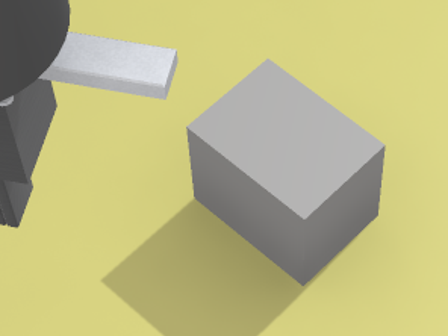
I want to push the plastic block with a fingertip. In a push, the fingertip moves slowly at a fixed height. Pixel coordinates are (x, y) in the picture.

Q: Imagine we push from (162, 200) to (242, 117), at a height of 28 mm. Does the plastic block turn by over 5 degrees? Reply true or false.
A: true
